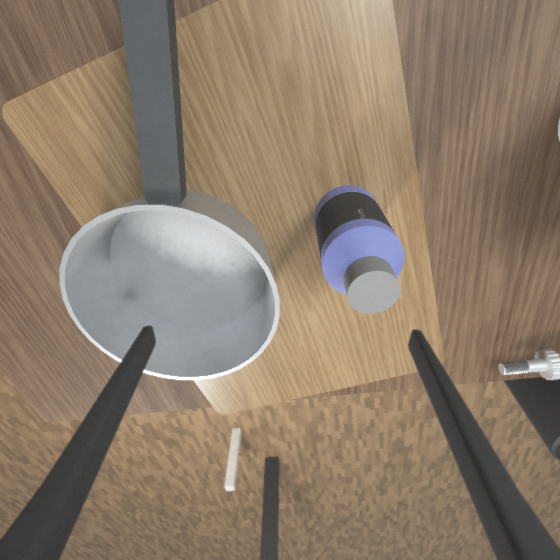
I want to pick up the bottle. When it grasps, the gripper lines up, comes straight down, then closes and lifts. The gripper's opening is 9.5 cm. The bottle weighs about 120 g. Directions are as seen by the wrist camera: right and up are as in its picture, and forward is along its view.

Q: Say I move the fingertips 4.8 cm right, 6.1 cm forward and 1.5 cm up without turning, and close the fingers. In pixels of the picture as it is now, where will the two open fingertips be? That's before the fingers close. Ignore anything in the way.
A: [282, 289] and [456, 291]

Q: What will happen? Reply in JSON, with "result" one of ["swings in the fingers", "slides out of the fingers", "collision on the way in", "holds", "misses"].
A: {"result": "holds"}

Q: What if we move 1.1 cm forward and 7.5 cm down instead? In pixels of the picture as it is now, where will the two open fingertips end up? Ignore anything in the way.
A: [164, 515] and [400, 520]

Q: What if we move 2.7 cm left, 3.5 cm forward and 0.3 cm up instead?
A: [124, 315] and [325, 318]
